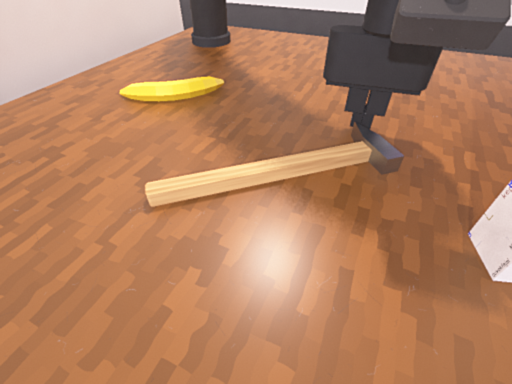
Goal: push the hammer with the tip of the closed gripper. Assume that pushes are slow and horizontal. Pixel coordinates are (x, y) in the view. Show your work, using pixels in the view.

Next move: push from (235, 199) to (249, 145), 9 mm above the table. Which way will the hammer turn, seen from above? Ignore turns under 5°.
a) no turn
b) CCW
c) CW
Center of mass: (358, 152)
Looking along the push, its line passes 122 mm left of the center of mass.
Pushing on the left turns it clockwise.
Answer: c
